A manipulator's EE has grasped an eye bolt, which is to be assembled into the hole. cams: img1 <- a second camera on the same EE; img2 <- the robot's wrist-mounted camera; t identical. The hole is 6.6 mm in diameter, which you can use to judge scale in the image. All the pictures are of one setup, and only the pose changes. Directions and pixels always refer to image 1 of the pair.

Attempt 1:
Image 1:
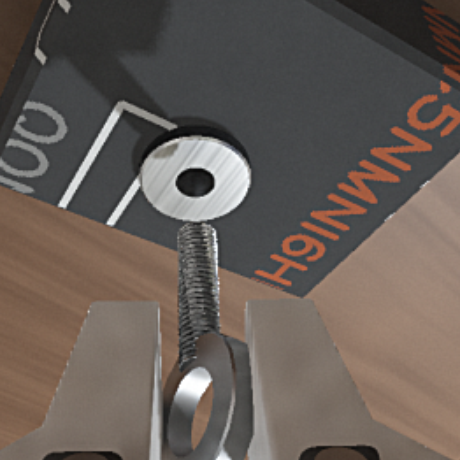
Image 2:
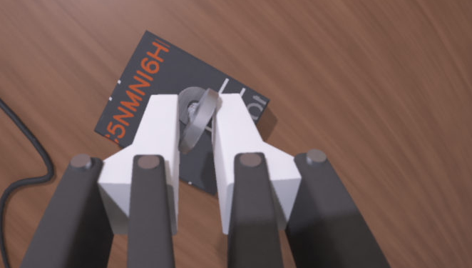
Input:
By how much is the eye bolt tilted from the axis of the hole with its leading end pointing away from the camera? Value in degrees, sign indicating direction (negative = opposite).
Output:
0.0

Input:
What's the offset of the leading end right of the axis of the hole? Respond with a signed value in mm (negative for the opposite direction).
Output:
0.0
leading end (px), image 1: (196, 234)
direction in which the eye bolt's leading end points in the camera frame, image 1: [-0.03, -0.79, 0.61]

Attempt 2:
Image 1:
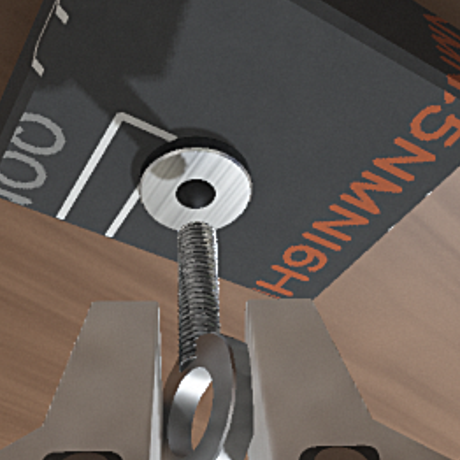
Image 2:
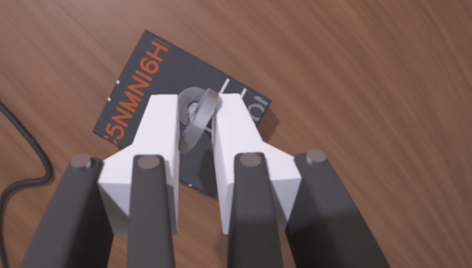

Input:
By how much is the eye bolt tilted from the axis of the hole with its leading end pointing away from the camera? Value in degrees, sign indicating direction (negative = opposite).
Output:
0.0

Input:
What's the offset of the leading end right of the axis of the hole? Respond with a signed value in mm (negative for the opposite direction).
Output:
0.0
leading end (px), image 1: (196, 234)
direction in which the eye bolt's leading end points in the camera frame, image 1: [-0.03, -0.79, 0.61]

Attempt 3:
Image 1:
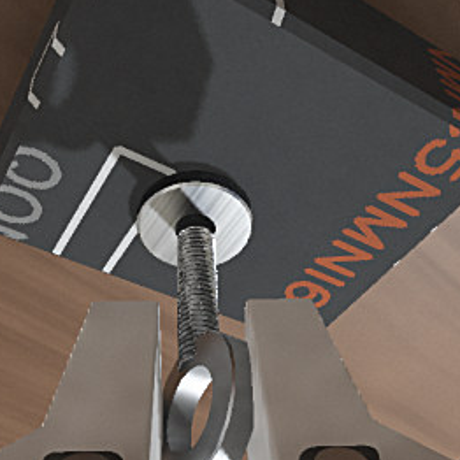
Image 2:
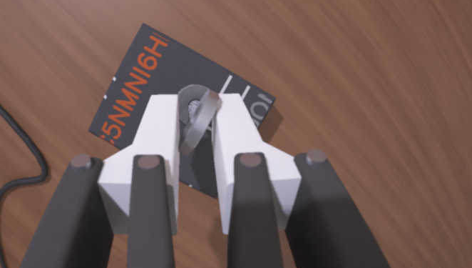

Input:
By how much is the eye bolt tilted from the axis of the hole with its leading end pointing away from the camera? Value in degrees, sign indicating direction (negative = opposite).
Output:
0.1

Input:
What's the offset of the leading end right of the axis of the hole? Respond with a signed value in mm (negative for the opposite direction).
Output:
0.0
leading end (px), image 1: (195, 239)
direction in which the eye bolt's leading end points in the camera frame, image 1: [-0.04, -0.76, 0.65]

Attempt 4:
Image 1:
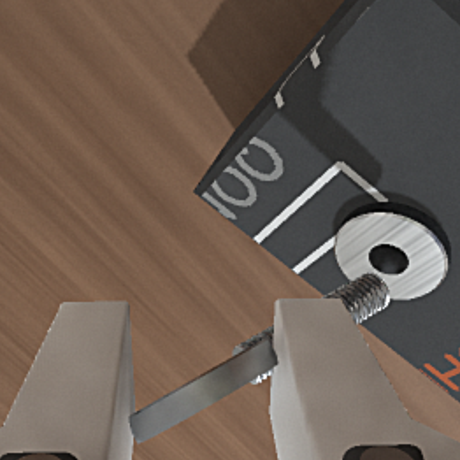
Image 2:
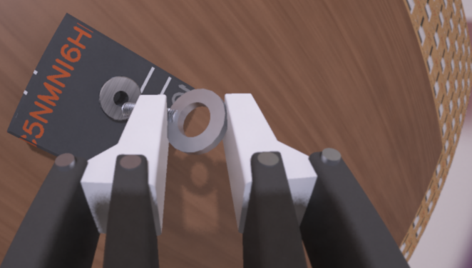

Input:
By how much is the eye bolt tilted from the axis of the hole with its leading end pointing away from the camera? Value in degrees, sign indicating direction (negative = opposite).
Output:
0.9
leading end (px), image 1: (375, 289)
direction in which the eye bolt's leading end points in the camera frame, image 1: [0.80, -0.42, 0.43]

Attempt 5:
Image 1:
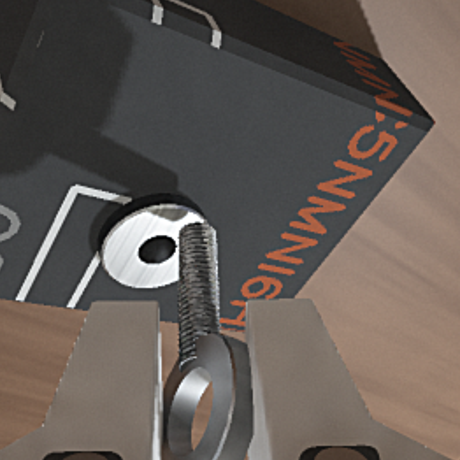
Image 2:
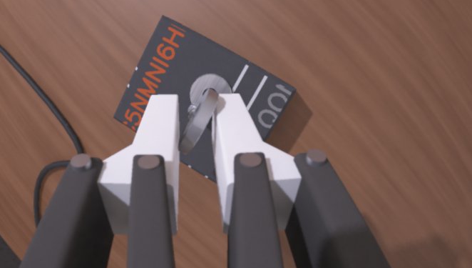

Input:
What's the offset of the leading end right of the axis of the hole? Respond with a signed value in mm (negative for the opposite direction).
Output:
6.7
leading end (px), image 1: (196, 234)
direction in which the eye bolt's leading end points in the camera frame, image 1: [-0.03, -0.79, 0.61]
